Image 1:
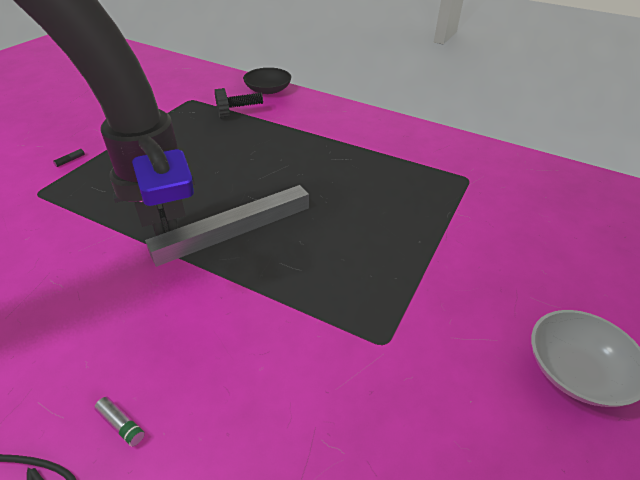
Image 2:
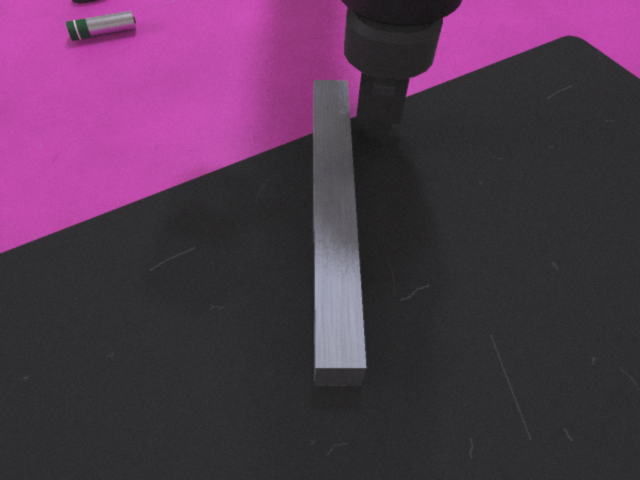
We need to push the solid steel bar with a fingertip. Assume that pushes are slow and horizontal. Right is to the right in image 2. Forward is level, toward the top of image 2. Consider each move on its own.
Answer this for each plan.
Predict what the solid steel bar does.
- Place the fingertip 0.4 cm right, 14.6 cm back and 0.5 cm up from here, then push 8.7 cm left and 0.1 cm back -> It slides, and turns clockwise by about 35° (seen from above).
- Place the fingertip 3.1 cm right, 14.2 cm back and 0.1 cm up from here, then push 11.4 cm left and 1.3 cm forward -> It slides, and turns clockwise by about 40° (seen from above).
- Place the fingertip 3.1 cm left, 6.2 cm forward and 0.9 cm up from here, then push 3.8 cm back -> It slides along with almost no turn.
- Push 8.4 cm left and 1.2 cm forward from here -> It slides, and turns counterclockwise by about 35° (seen from above).
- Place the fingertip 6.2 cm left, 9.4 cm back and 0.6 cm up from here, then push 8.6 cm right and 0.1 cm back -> It slides, and turns counterclockwise by about 40° (seen from above).
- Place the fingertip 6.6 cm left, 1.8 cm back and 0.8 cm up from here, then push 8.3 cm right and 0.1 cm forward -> It slides, and turns clockwise by about 35° (seen from above).
